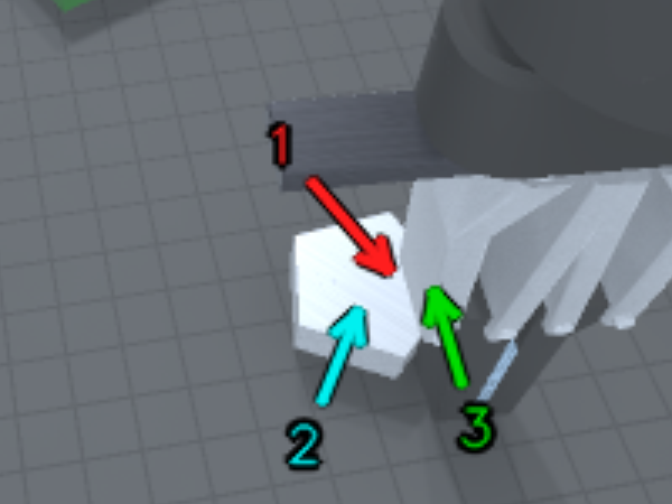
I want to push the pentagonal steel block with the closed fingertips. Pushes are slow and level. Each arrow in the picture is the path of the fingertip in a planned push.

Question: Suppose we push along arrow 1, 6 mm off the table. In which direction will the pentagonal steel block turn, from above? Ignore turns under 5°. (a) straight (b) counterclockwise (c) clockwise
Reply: c
